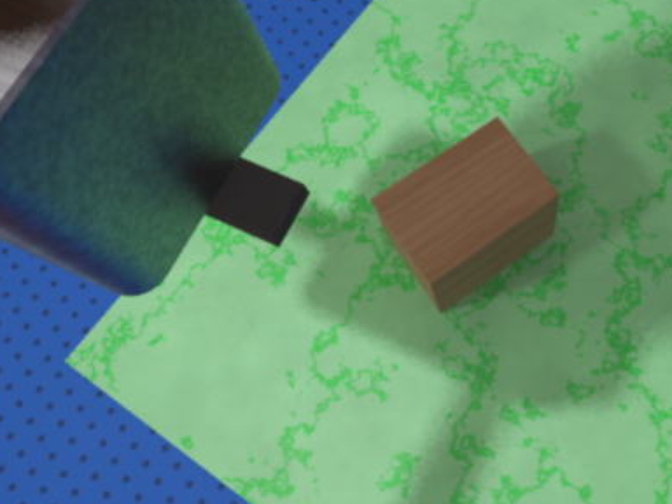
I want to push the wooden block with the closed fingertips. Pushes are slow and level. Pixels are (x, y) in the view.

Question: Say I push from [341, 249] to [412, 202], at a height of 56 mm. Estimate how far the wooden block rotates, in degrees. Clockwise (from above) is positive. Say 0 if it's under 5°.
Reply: 7
